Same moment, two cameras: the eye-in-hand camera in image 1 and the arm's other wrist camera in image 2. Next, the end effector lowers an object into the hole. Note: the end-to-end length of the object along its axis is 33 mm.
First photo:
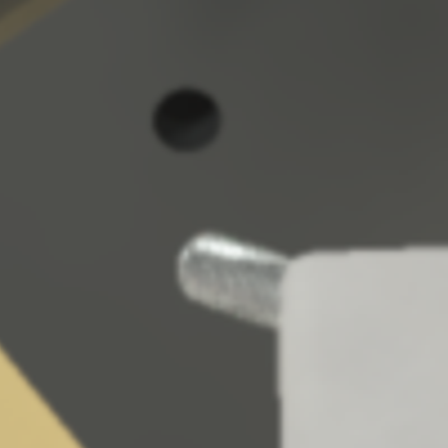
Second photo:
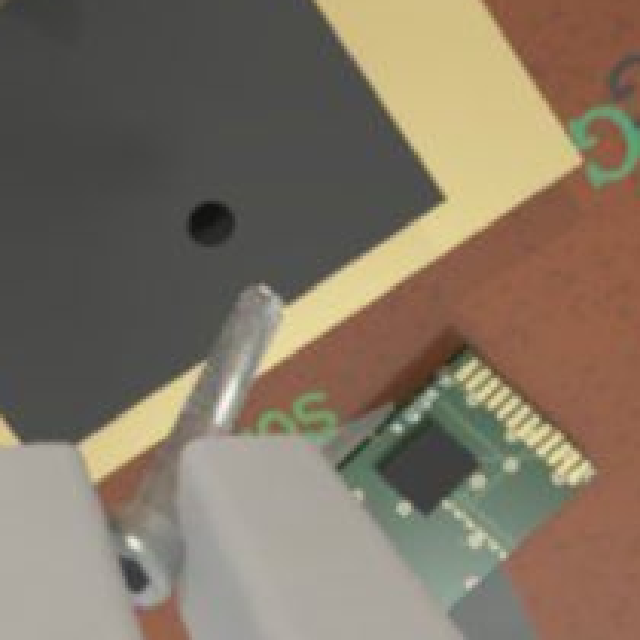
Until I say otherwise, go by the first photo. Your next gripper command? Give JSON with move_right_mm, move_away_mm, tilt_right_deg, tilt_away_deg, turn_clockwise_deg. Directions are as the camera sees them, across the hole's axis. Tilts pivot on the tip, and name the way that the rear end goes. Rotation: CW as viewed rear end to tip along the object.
{"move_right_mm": -0.5, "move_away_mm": 0.0, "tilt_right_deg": -32, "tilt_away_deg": 14, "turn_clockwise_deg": 0}
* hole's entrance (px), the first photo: (186, 120)
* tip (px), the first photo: (205, 265)
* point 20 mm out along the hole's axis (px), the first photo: (197, 268)
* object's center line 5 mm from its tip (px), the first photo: (252, 283)
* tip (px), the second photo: (262, 305)
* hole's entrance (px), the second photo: (210, 224)
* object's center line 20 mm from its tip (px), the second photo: (187, 453)
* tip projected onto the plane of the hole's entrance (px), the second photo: (205, 224)
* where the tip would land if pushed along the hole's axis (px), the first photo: (194, 119)
